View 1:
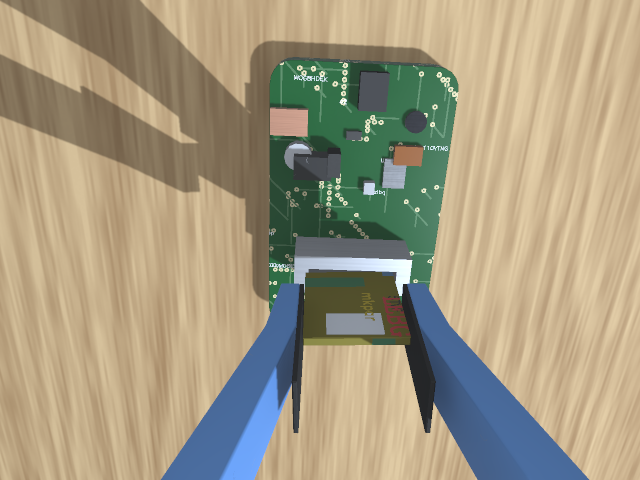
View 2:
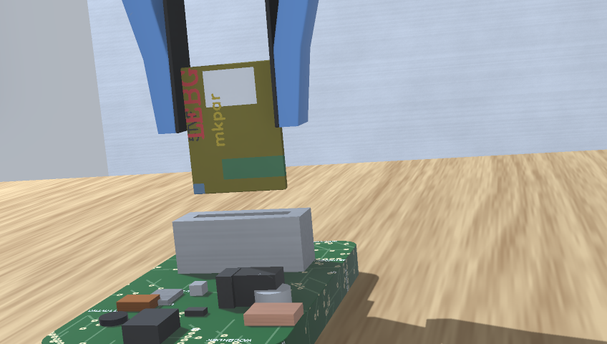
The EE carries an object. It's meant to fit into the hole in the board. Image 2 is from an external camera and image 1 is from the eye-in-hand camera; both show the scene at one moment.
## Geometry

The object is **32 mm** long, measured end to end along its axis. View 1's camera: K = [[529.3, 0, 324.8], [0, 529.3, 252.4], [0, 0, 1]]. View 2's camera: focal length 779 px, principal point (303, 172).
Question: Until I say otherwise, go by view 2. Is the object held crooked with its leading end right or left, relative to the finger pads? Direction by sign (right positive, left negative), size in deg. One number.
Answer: 1
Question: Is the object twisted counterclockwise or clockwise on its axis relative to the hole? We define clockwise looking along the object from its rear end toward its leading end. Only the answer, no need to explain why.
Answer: Counterclockwise
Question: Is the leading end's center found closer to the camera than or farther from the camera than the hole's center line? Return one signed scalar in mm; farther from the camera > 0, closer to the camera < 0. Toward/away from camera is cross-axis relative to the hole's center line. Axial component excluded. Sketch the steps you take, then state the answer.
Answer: View 2: leading end at (240, 191), hole at (241, 214)
View 1: leading end at (348, 275), hole at (352, 276)
Let g be the gap along the axis, d the offset away from view 2's camera, and s the offset to the right in view 2
s ≈ 0.2 mm
In view 2 it looks 5.8 mm out along the axis: 0.98 g + 0.18 d = 5.8
In view 1 it looks -0.4 mm out along the axis: 0.47 g + 0.87 d + 0.14 s = -0.4
Solving: g = 6.7 mm, d = -4.1 mm
So: -4.1
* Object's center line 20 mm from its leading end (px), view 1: (353, 313)
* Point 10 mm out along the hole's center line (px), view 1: (354, 293)
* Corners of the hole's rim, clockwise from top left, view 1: (308, 268), (396, 272), (395, 283), (307, 280)
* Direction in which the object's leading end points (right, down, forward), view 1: [-0.02, -0.43, 0.90]
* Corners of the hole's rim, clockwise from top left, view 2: (192, 217), (198, 214), (291, 211), (287, 214)
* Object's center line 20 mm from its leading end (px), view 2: (232, 112)
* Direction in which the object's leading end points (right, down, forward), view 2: [0.09, 0.99, 0.14]
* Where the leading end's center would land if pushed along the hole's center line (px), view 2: (243, 217)
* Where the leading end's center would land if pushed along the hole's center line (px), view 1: (347, 264)
